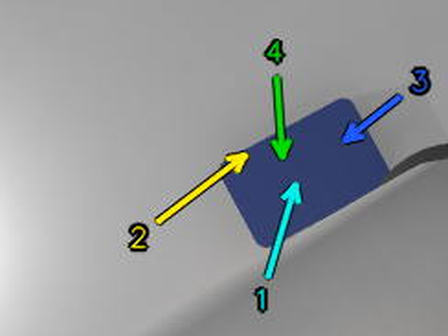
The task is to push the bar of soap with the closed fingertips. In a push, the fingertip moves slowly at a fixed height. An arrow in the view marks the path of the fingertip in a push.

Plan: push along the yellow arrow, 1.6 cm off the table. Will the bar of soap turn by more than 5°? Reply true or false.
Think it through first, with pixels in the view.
The push goes from (158, 221) to (244, 155).
In the view, it goes mostly right.
The center of mass is at (306, 172).
The push's line passes above the center of mass.
Pushing right, above the center of mass, turns it clockwise.
Answer: true
